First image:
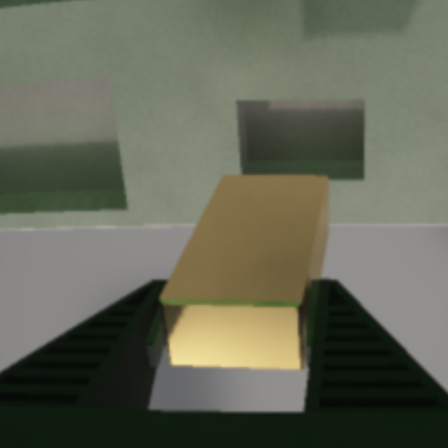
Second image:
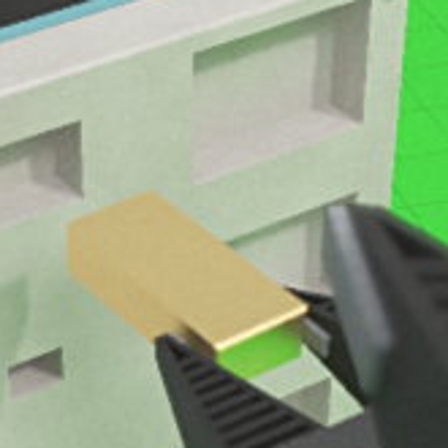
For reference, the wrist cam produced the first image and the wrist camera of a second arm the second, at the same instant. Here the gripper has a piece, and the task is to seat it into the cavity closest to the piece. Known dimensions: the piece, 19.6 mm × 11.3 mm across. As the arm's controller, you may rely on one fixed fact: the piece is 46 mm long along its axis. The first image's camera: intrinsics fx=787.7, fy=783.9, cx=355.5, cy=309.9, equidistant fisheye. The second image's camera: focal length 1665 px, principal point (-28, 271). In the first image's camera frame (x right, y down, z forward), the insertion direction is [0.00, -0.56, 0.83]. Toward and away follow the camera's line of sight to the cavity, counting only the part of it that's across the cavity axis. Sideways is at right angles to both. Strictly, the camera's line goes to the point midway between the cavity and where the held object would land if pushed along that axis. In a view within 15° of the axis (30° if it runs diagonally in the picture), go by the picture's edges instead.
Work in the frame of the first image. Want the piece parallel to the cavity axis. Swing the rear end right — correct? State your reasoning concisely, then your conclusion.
Tip at (276, 201)
30 mm back along its center line: (250, 280)
If it were straight, that would be at (260, 286)
The difference has a component of 10.4 px left
At about 6.46 px/mm, that's 10.4 / 6.46 = 1.6 mm
Its rear end leans asin(1.6 / 30) = 3° that way, so its tip points right
Answer: yes

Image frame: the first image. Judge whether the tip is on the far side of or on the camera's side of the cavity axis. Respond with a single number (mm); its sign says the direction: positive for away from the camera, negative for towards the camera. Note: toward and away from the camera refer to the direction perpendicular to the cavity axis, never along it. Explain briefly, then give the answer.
The first image: tip at (276, 201), cavity at (301, 140)
The second image: tip at (107, 228), cavity at (24, 179)
Let g be the gap along the axis, d the offset away from the first image's camera, and s the offset to the right in the first image
s ≈ -2.6 mm
In the first image it looks 12.1 mm out along the axis: 0.37 g + 0.93 d + 0.02 s = 12.1
In the second image it looks 18.1 mm out along the axis: 0.66 g - 0.49 d - 0.57 s = 18.1
Solving: g = 26.9 mm, d = 2.4 mm
Answer: 2.4

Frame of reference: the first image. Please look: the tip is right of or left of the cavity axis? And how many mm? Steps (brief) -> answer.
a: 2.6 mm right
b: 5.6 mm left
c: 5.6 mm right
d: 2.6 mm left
Tip at (276, 201), cavity at (301, 140)
Gap along the axis ≈ 27.0 mm
Pushed straight in, it lands at (287, 148)
Its miss has a component of 11.9 px left
Scale that way ≈ 4.6 px/mm
Offset = 11.9 / 4.6 = 2.6 mm
Answer: d

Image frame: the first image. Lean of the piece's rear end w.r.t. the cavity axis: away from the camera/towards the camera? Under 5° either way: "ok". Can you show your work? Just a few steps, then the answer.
If it were straight, the piece would be seen about 26° from end-on
It's seen about 25° from end-on
Its rear end leans 26 - 25 = 1° towards the camera, so its tip points away from the camera
Answer: ok
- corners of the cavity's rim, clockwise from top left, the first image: (236, 100), (365, 98), (364, 180), (241, 181)
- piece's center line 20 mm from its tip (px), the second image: (170, 279)
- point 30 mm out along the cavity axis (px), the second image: (102, 248)
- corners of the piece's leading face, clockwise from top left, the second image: (67, 222), (147, 190), (146, 234), (68, 266)
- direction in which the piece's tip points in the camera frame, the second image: [-0.52, -0.48, 0.71]
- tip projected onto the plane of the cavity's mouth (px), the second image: (36, 168)

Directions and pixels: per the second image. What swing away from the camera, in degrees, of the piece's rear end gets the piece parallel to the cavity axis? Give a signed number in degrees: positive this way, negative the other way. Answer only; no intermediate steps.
-3
